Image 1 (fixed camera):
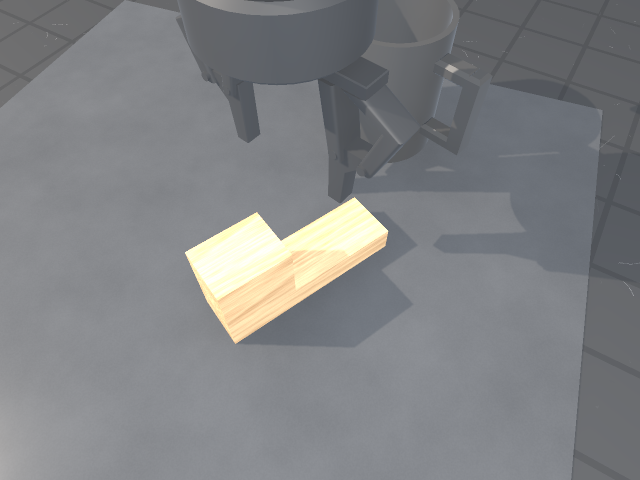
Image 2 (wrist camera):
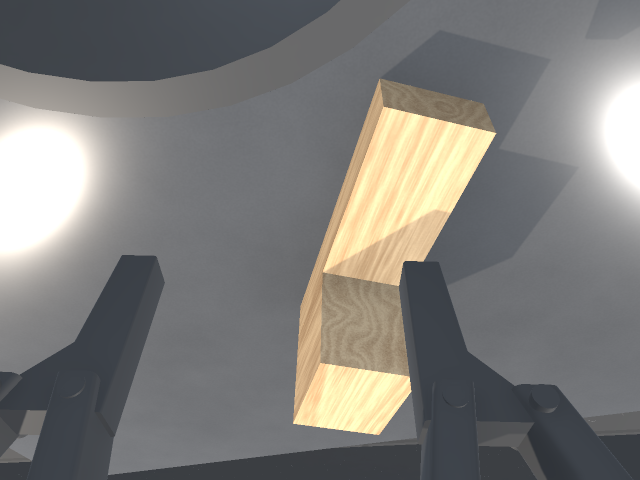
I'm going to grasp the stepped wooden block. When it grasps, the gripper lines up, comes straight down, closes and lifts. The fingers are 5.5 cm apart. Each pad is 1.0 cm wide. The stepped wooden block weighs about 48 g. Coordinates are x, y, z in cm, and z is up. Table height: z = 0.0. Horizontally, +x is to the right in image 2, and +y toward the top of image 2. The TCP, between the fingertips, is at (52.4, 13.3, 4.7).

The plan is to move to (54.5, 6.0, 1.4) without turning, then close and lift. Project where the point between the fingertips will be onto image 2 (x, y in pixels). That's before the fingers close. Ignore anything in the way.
(353, 338)

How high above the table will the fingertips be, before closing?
1.4 cm

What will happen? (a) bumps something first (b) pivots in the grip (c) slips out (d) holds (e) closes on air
d

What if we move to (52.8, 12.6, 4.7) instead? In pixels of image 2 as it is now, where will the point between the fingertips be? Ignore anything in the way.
(299, 292)

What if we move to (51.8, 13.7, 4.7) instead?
(254, 259)
